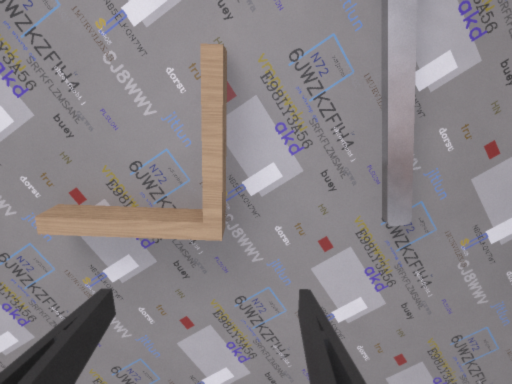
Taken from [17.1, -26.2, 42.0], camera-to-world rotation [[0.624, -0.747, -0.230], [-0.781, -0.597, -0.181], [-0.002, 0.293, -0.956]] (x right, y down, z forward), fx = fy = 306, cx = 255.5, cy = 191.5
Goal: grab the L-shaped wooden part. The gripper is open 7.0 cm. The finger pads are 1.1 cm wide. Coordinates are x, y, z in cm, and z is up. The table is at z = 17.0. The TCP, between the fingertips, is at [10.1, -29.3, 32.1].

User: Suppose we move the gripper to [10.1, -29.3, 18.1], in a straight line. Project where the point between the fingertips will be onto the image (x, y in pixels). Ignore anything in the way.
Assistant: [233, 193]

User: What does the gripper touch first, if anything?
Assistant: Nothing

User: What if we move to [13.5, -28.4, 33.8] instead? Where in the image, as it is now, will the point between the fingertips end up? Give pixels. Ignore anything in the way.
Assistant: [239, 246]

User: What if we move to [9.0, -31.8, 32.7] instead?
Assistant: [240, 365]

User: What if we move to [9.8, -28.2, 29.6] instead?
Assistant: [191, 259]

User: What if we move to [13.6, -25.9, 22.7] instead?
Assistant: [218, 140]

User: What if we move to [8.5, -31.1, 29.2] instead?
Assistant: [225, 306]

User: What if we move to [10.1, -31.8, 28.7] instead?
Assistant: [256, 284]
